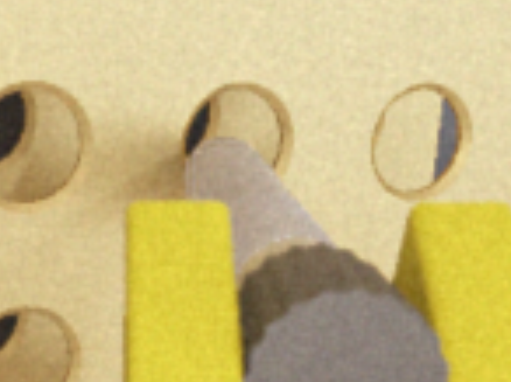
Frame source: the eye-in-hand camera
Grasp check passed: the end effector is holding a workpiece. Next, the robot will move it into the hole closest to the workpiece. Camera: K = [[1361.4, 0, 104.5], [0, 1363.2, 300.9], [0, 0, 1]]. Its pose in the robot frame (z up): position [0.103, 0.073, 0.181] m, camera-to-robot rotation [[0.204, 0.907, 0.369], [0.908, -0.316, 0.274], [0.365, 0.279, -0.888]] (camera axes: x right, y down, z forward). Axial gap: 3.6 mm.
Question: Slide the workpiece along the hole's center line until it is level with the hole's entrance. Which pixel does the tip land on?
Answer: x=210, y=170
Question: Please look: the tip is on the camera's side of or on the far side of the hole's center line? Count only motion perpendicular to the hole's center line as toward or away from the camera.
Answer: Camera's side
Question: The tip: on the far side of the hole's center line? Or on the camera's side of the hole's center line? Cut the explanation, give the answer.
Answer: Camera's side
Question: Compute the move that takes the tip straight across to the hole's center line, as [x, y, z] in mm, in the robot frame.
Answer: [-1.9, 4.1, 0.0]
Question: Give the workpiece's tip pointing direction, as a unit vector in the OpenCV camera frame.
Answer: [0.00, -0.24, 0.97]
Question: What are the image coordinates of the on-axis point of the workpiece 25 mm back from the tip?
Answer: x=245, y=213
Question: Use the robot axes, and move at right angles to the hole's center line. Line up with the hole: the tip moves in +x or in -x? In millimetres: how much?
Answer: 2 mm -x
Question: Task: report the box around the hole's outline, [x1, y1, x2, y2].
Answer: [188, 90, 286, 198]
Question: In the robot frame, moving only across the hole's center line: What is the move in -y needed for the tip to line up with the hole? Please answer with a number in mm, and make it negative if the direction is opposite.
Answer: -4
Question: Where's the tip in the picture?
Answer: x=223, y=176
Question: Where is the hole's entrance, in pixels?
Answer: x=238, y=145
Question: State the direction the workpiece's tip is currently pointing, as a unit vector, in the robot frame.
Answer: [0.14, 0.34, -0.93]
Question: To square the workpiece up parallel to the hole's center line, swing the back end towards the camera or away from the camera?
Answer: Away
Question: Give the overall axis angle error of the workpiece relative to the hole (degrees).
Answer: 21.7
